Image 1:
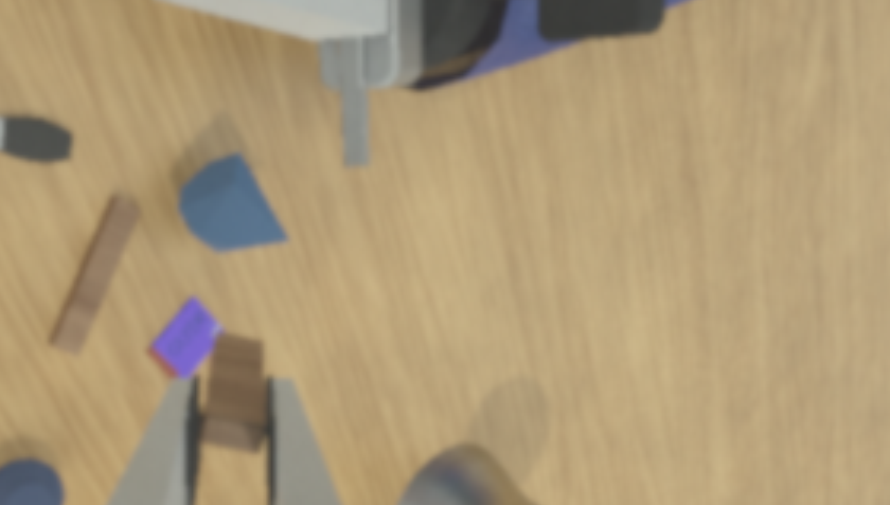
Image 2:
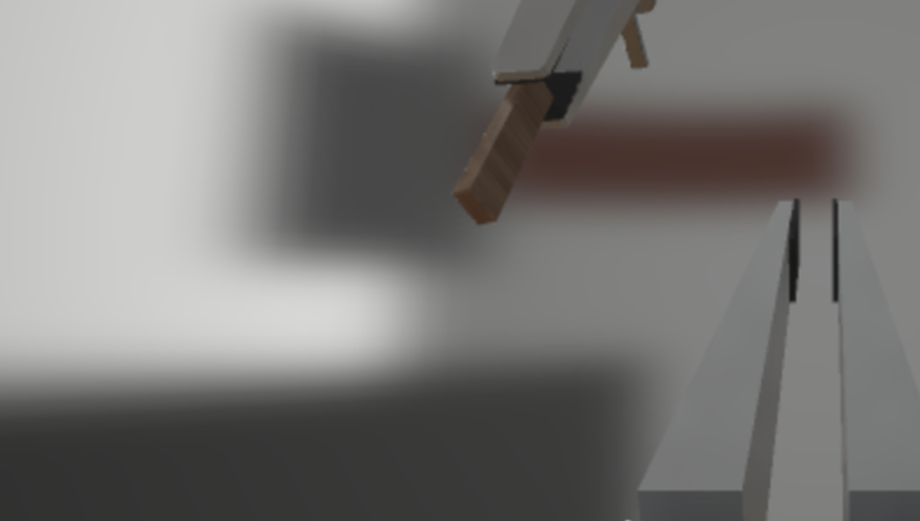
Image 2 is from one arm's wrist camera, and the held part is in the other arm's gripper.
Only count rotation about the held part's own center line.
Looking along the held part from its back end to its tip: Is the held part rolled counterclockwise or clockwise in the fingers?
clockwise
